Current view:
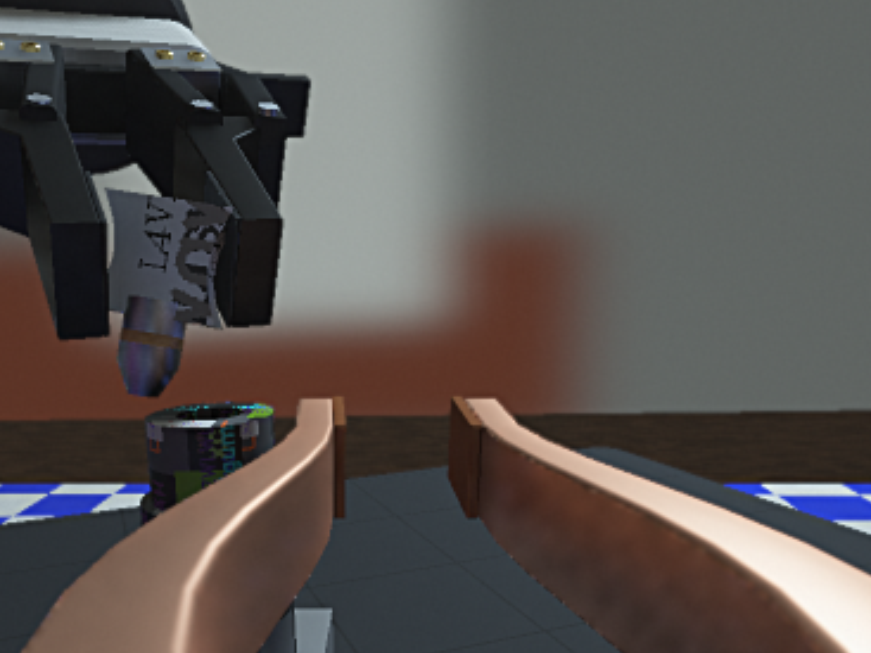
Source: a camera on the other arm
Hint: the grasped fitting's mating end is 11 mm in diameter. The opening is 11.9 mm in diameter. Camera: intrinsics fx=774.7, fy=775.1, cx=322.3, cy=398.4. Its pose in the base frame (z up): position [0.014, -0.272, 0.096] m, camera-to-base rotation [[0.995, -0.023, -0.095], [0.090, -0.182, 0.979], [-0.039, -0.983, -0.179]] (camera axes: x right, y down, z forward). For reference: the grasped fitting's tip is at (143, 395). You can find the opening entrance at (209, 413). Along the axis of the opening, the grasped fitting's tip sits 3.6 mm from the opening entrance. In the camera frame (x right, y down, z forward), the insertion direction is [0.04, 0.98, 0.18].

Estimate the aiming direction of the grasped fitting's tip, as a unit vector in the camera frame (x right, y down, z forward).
[-0.17, 0.99, 0.03]
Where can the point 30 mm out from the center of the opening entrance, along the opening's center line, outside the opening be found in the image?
(198, 241)
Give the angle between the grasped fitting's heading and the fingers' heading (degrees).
59°
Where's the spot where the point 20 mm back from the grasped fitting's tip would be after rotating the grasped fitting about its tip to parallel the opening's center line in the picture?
(133, 281)
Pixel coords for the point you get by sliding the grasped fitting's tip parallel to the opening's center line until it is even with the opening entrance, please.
(144, 415)
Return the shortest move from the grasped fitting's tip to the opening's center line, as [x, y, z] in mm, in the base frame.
[11.8, 0.2, 0.0]
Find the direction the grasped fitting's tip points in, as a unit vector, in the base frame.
[-0.19, -0.16, -0.97]
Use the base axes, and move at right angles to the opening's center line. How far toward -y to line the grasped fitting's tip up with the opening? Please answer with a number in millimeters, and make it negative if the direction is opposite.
0
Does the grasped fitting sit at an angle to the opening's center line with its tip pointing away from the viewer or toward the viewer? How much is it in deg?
Toward, 6°
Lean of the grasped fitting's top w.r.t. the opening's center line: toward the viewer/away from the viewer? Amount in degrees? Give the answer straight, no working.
Away, 6°
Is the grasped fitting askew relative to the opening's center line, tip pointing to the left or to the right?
Left
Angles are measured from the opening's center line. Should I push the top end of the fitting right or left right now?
Left
